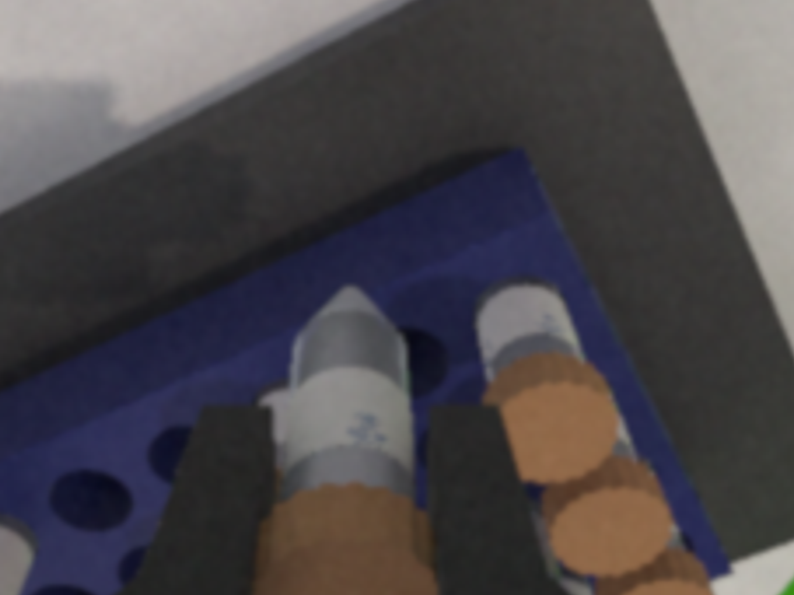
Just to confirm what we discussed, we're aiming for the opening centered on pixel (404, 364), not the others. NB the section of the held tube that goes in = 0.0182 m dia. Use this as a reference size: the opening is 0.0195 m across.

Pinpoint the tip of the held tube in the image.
(350, 297)

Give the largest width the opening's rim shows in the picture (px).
91

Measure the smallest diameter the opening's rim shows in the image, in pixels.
72

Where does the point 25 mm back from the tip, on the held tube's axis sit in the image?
(349, 391)

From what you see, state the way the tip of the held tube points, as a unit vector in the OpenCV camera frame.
[-0.02, -0.41, 0.91]

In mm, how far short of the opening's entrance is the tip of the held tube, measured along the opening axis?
18.3 mm

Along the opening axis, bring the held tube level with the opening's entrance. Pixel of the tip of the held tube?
(351, 244)

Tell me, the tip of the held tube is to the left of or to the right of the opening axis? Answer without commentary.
left

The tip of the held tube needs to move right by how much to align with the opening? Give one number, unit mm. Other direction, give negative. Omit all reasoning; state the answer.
10.1

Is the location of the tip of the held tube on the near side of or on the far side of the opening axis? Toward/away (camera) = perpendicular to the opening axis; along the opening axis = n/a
near side

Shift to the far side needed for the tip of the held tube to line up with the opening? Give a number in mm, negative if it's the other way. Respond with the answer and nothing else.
30.5
